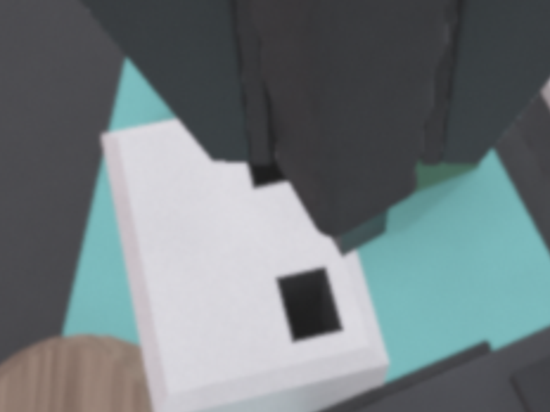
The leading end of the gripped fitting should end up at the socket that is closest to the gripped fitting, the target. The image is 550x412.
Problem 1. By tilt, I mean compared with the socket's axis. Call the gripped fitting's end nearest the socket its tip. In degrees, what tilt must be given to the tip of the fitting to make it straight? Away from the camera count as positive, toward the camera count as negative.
-10°
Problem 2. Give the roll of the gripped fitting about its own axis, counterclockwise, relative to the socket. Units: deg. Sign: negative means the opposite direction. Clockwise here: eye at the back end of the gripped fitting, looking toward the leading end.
15
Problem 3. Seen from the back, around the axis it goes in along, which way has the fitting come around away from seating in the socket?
Counterclockwise
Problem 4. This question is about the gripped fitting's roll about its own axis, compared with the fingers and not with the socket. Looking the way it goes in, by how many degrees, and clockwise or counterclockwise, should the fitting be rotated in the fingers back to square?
It should be rotated 30° clockwise back to square.
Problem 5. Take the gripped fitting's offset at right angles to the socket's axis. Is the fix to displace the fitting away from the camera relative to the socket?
No
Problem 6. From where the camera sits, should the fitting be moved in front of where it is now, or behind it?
in front
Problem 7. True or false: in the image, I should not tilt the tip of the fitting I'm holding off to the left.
False
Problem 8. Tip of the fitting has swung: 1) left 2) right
2
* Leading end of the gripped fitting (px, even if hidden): (345, 215)
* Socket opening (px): (309, 303)
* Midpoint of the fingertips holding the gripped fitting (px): (345, 144)
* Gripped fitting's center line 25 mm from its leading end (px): (346, 150)
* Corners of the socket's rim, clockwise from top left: (276, 278), (325, 266), (343, 330), (292, 342)
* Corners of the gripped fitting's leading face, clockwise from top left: (308, 199), (349, 176), (383, 232), (342, 256)
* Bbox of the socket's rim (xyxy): [276, 266, 343, 342]
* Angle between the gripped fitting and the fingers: 18 degrees
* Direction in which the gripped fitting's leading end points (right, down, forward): [0.01, 0.35, 0.94]
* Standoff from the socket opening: 27.7 mm
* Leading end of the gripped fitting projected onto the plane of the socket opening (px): (334, 300)
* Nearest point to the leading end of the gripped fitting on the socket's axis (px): (315, 220)
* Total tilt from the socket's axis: 10 degrees
